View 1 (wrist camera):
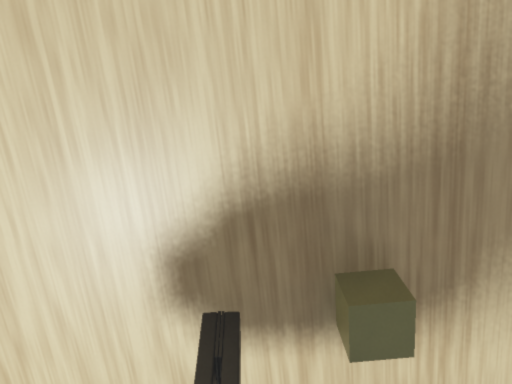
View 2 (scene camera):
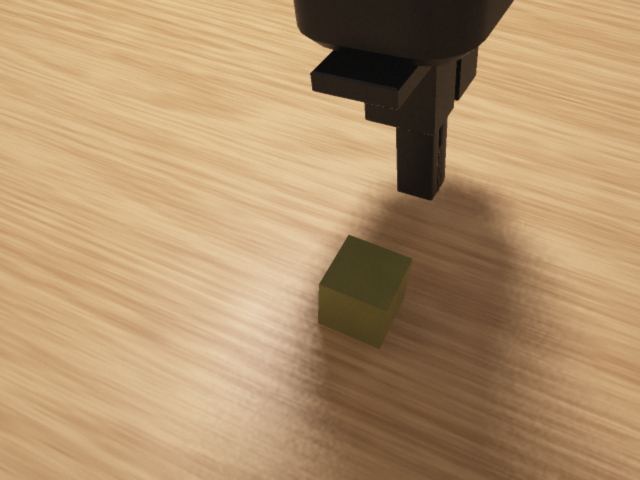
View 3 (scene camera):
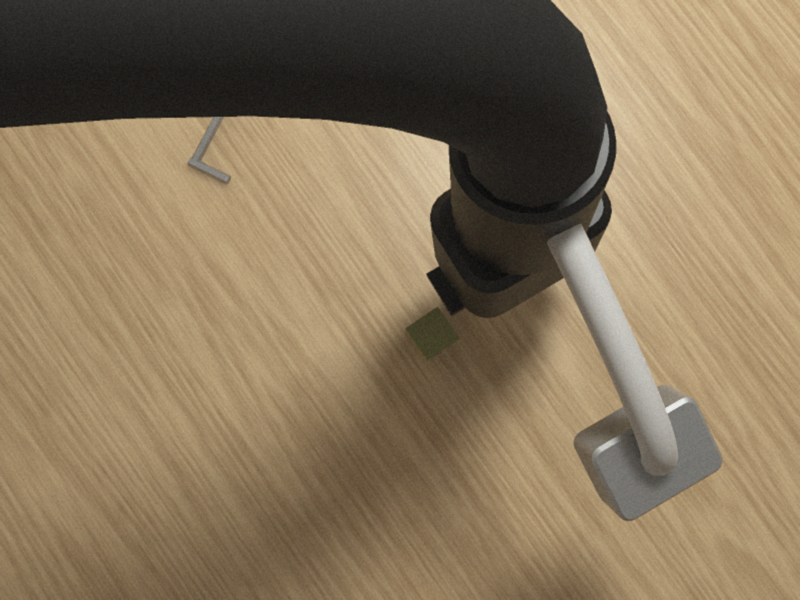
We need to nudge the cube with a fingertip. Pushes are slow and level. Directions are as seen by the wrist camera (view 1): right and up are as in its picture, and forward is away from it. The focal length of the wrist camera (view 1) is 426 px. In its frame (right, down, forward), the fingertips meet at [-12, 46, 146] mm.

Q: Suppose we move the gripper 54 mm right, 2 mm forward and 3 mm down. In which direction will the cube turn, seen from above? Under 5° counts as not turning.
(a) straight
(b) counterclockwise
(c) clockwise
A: b
